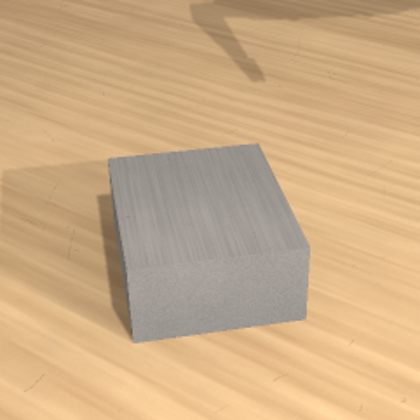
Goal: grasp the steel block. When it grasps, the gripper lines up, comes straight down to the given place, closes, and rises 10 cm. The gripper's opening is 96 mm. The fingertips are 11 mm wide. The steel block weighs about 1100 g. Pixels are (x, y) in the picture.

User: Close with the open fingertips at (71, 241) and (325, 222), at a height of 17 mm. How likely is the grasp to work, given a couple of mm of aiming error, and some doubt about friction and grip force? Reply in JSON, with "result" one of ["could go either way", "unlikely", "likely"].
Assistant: {"result": "likely"}
